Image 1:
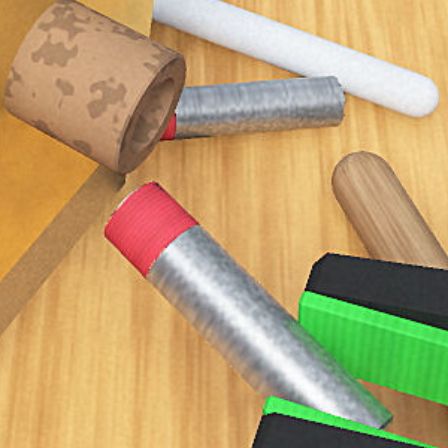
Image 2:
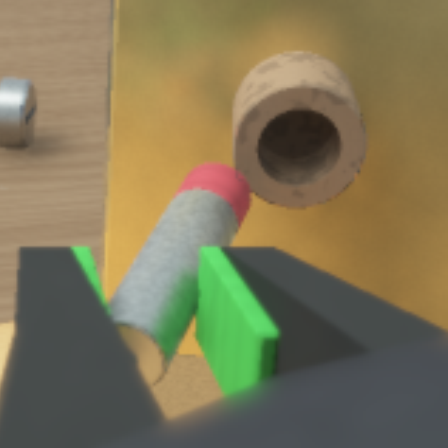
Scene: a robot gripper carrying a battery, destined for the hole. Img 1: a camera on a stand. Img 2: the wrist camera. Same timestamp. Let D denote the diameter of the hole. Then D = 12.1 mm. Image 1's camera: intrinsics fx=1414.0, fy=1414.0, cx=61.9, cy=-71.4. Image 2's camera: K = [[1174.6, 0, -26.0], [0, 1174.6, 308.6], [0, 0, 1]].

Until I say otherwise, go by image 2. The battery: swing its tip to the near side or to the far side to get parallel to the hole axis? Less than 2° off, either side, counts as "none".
far side

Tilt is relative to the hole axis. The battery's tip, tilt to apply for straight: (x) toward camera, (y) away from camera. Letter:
y

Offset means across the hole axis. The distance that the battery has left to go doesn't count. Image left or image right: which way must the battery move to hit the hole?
Image right

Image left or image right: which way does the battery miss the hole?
Image left

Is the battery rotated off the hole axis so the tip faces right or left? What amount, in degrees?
13.9° right

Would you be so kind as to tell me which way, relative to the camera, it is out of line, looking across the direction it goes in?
Away from the camera
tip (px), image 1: [129, 207]
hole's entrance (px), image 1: [153, 115]
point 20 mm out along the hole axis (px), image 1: [276, 181]
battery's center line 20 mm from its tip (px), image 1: [232, 311]
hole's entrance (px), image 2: [298, 148]
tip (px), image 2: [217, 193]
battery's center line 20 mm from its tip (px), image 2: [179, 259]
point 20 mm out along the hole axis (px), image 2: [305, 195]
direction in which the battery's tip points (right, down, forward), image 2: [0.41, -0.53, 0.74]
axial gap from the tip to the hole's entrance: 3.7 mm
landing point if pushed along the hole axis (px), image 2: [217, 184]
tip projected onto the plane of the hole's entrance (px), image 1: [107, 195]

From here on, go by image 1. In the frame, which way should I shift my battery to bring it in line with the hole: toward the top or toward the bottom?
top

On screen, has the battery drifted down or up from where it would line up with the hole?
Down
